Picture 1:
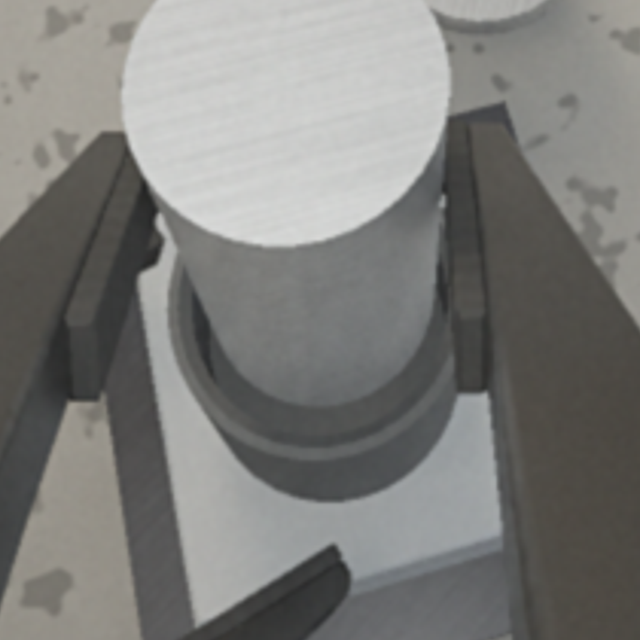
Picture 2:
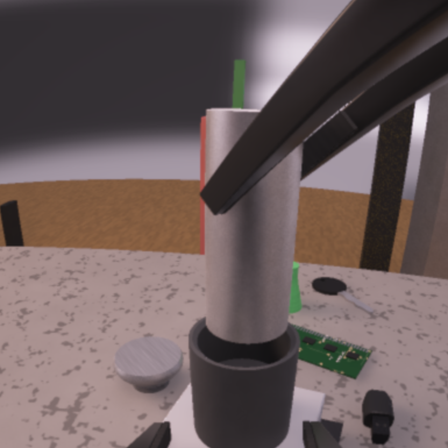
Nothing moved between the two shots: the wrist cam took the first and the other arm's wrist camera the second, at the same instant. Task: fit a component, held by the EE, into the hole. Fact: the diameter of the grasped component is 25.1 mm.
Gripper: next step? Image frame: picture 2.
It's lined up and straight, so slide it straight in.
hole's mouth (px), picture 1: (319, 295)
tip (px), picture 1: (322, 287)
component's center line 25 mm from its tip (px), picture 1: (310, 221)
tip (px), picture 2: (246, 321)
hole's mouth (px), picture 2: (244, 336)
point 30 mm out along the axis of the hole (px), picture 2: (247, 245)
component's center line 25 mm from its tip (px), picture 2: (249, 243)
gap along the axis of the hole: 5.3 mm
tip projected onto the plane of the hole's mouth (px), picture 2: (246, 335)
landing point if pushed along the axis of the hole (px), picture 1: (324, 298)
